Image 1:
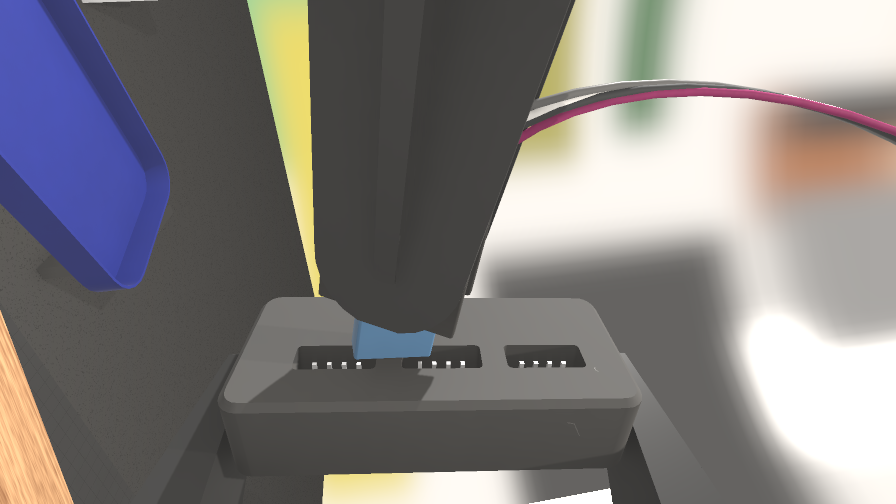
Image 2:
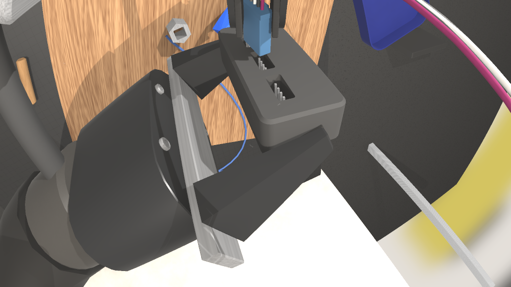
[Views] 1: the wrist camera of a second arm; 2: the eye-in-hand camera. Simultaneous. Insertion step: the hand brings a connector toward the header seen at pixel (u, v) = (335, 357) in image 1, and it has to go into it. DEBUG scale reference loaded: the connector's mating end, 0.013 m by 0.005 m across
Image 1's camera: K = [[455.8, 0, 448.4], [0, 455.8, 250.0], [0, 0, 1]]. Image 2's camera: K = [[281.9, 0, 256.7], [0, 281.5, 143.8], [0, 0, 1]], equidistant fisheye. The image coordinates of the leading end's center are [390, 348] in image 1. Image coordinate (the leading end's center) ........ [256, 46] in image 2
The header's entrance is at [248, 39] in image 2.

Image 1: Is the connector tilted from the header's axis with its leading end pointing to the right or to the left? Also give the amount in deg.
9° left
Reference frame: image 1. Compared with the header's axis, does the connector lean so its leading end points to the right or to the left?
Left
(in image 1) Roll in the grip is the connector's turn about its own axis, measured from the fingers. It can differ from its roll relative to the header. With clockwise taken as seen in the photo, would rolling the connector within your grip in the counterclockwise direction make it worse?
Yes
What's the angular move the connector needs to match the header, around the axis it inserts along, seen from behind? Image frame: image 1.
12 degrees clockwise
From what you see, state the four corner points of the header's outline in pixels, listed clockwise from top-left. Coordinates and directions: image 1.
[298, 345], [377, 345], [375, 368], [290, 369]
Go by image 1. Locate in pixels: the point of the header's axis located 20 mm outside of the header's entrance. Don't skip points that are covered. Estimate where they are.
[325, 255]
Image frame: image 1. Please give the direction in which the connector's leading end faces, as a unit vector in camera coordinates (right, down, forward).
[-0.20, 0.86, 0.47]
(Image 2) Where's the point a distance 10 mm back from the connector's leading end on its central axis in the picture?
[256, 25]
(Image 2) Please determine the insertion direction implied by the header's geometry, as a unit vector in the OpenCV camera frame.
[0.05, 0.65, 0.76]
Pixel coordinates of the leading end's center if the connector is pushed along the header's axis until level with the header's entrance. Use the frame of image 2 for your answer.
[256, 48]
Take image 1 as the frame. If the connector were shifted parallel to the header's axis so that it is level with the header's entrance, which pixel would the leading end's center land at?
[391, 353]
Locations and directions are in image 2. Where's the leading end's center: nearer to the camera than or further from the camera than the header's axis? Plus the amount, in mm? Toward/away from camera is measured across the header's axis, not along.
8.8 mm nearer
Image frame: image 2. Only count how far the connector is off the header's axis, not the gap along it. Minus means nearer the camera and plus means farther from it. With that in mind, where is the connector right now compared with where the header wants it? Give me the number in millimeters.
-8.8 mm
